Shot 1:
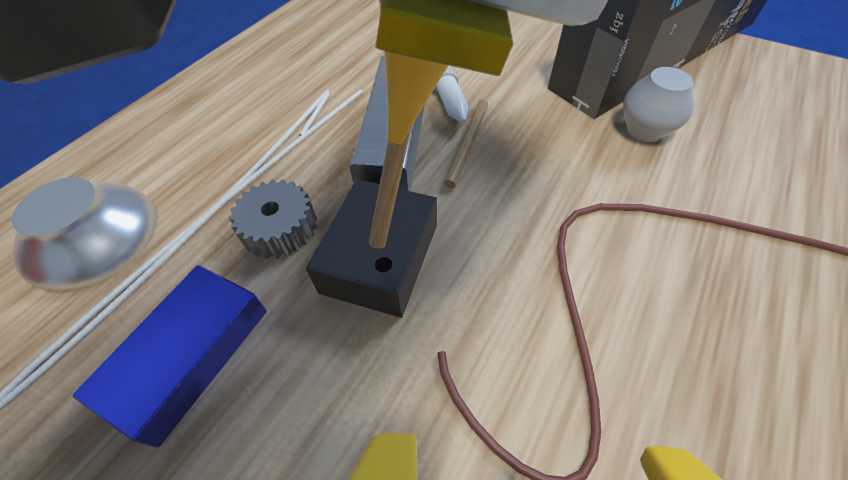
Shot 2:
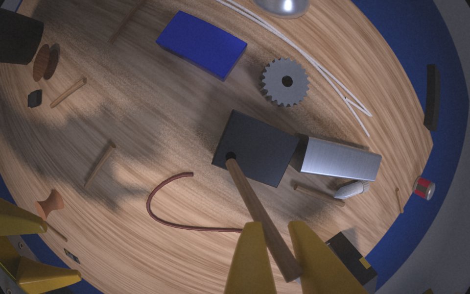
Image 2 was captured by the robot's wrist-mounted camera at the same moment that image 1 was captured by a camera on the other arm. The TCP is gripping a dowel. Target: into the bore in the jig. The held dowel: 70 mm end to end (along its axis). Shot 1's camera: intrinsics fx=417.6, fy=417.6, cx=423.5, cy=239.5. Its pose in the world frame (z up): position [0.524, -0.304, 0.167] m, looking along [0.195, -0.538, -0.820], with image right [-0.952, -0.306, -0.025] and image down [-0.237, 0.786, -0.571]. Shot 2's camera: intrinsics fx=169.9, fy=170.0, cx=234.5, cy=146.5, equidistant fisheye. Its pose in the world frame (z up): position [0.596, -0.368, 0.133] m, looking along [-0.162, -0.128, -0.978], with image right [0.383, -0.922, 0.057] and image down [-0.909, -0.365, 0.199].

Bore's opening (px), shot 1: (383, 264)
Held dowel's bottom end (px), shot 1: (377, 243)
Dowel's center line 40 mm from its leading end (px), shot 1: (397, 146)
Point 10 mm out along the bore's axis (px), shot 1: (380, 250)
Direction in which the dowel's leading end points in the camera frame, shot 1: [-0.22, 0.76, 0.61]
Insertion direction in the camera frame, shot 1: [0.03, 0.57, 0.82]
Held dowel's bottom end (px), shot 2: (230, 163)
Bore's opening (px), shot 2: (230, 157)
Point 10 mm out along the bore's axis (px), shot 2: (231, 161)
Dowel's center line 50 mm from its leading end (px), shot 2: (269, 233)
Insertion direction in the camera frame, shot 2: [-0.06, -0.20, 0.98]
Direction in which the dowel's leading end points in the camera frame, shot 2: [-0.30, -0.45, 0.84]
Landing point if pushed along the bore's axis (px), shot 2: (230, 156)
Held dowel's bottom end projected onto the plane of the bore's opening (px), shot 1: (381, 265)
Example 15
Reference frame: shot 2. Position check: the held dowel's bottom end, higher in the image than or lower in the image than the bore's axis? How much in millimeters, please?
Higher, 0.7 mm
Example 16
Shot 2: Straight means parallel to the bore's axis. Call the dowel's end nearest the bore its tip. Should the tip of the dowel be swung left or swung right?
It should be swung right.
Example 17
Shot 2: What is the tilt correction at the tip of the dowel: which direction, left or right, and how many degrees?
Right, 14°
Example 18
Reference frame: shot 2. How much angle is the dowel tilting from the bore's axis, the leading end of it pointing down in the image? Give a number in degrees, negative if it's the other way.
-16
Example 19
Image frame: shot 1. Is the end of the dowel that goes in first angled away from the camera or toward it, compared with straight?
toward
